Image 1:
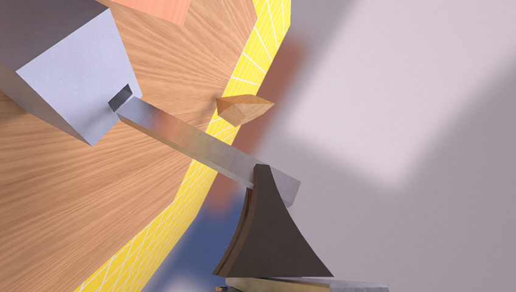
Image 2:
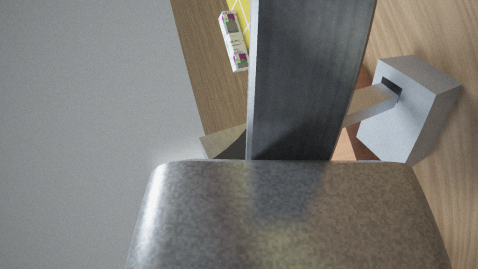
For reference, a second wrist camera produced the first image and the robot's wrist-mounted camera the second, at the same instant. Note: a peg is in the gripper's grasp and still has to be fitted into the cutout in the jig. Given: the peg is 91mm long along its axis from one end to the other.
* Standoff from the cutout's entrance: 0.0062 m
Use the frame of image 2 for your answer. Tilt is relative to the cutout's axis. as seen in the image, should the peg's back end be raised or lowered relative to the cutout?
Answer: it should be raised.
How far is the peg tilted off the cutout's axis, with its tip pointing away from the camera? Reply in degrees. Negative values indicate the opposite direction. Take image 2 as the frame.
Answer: -1
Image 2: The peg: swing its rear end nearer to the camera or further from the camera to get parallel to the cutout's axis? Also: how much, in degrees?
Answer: Nearer, 1 degree
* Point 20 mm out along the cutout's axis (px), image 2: [365, 96]
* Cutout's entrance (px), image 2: [390, 89]
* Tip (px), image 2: [387, 94]
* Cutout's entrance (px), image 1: [121, 98]
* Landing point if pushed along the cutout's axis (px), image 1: [116, 102]
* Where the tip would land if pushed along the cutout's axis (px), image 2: [394, 92]
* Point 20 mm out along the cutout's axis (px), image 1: [156, 116]
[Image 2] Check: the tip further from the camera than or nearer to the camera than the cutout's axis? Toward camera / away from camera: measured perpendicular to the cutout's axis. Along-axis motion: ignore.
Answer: Nearer
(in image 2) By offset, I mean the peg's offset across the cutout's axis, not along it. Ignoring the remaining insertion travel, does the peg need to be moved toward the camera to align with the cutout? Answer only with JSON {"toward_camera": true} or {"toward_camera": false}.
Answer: {"toward_camera": false}
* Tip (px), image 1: [127, 108]
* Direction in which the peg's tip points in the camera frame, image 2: [0.92, -0.29, 0.27]
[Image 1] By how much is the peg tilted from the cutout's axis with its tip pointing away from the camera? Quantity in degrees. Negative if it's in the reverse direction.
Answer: 2
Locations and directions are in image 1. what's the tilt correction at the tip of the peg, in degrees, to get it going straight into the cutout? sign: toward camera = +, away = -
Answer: +2°
